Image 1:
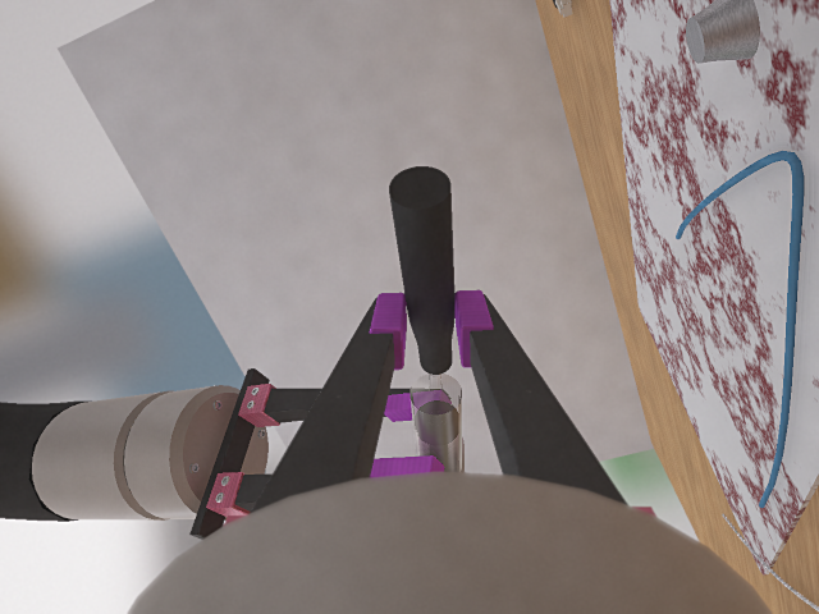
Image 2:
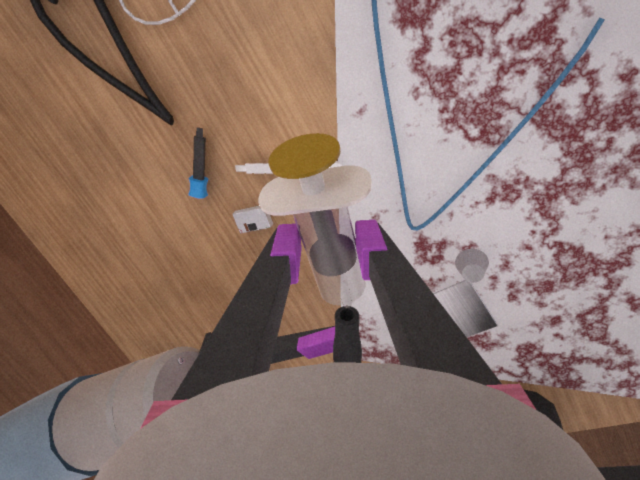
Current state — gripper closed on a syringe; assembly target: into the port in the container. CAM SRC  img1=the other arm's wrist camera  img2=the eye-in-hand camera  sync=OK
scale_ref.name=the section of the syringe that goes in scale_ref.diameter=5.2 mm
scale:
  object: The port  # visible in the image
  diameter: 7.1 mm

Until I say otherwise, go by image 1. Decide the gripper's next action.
Tilt the syringe's tail end 10 deg away from the viewer, pivoting on its tip. Shift the syringe 1.0 mm to the right. Then slide it straight in.

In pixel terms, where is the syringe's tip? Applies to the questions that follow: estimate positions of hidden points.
x=434, y=372

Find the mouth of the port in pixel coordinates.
x=436, y=361

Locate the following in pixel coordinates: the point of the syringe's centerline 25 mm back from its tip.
x=436, y=411

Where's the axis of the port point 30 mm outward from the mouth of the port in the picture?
x=439, y=397

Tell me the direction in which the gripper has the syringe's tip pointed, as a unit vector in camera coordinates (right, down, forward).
[-0.06, -0.72, -0.69]

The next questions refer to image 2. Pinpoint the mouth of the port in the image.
x=346, y=315

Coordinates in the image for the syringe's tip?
x=347, y=304

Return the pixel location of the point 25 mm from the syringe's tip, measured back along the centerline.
x=337, y=268

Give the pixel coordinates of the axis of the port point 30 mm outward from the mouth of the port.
x=346, y=272

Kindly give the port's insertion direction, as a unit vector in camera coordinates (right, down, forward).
[0.04, 0.73, 0.68]

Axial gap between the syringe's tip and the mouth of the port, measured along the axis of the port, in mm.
9.6 mm

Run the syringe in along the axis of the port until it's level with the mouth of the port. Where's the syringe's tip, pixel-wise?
x=347, y=316

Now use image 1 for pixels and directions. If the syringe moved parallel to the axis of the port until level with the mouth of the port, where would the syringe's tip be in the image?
x=433, y=360
